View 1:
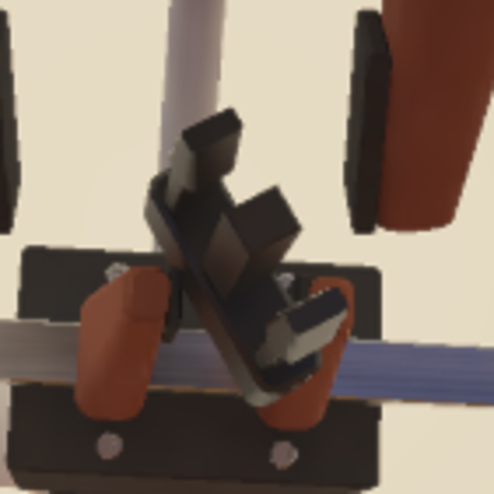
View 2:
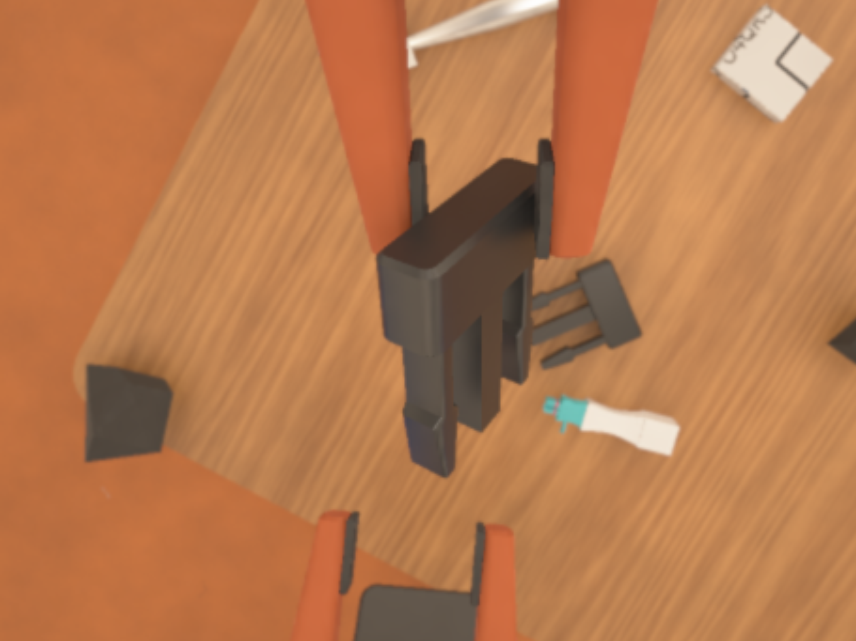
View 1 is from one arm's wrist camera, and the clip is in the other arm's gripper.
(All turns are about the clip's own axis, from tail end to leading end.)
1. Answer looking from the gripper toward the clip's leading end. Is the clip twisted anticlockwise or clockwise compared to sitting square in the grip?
Clockwise
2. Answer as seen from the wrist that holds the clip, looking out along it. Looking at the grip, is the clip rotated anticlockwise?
No
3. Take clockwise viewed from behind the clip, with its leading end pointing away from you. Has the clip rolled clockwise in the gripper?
Yes
